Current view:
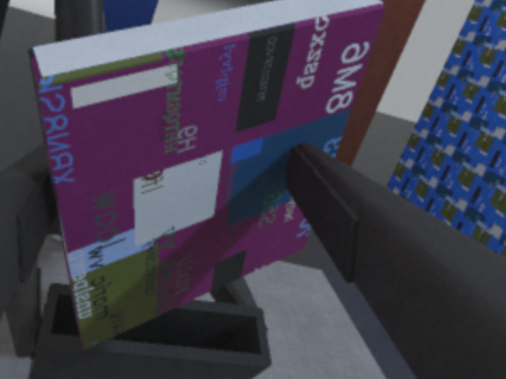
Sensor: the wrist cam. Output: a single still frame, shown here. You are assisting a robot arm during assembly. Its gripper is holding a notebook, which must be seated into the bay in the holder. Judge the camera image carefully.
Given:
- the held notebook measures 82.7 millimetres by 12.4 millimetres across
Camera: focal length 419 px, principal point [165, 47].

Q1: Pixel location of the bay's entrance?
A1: [160, 324]

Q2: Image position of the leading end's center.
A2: [196, 278]

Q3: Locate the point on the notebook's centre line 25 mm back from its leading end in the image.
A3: [201, 235]

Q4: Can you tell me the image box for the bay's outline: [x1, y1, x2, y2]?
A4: [50, 293, 261, 354]

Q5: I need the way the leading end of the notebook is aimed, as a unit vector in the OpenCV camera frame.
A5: [-0.02, 0.85, 0.53]

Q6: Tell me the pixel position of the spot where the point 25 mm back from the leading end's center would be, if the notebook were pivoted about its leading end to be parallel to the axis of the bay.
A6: [221, 245]

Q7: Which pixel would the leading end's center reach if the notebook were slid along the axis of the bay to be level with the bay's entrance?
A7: [166, 318]

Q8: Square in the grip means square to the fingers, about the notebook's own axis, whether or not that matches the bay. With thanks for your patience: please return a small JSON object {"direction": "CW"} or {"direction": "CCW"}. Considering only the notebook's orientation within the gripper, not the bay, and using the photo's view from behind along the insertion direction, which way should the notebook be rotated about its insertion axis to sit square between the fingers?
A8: {"direction": "CW"}

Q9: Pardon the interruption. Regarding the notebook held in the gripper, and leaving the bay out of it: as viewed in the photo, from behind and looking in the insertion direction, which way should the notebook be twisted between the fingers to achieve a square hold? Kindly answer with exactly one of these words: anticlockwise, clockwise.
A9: clockwise

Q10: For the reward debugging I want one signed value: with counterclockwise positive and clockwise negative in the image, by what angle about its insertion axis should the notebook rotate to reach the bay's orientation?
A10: -23°

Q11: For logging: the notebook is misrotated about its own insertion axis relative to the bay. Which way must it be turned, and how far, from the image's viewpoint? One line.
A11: clockwise 23 degrees

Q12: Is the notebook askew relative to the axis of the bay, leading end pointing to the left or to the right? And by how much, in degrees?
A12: 14 degrees right

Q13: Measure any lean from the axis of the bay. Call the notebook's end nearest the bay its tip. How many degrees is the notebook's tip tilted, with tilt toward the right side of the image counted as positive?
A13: 14°

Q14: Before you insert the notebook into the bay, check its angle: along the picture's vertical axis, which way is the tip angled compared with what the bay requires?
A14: Down

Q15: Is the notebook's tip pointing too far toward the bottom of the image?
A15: Yes

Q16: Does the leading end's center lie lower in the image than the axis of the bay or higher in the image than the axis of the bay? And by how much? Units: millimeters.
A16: 2 mm higher
